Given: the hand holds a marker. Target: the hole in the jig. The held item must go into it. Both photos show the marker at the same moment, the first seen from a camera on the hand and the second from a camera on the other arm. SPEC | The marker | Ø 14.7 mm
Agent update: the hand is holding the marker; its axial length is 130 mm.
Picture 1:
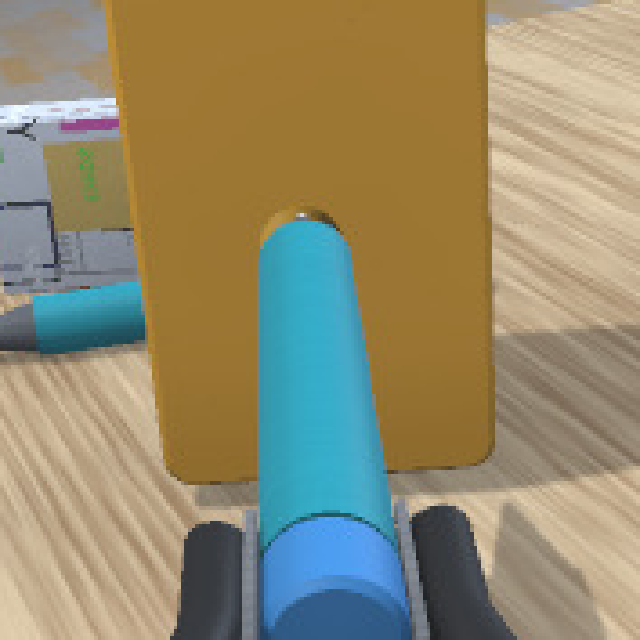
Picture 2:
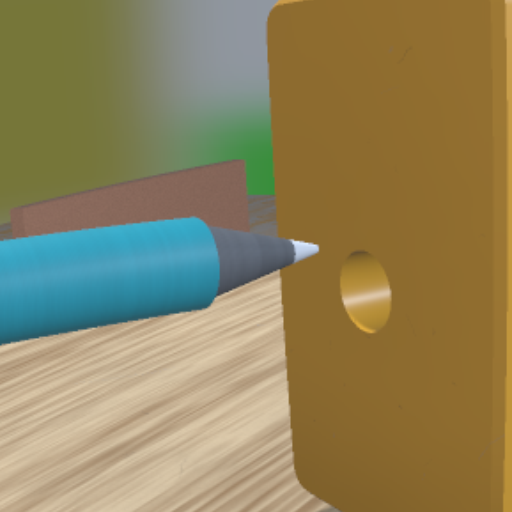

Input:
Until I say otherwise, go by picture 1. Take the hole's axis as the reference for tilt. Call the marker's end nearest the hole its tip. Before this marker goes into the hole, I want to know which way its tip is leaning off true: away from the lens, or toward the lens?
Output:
Away from the lens
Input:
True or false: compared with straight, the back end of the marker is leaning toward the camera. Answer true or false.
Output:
true
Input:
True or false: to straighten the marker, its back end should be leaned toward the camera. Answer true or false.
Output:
false
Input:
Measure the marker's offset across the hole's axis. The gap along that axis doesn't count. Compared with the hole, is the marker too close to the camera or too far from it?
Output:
Too close
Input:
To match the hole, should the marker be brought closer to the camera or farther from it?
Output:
Farther
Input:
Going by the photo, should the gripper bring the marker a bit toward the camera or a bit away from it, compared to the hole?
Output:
A bit away from the camera, 10 mm.
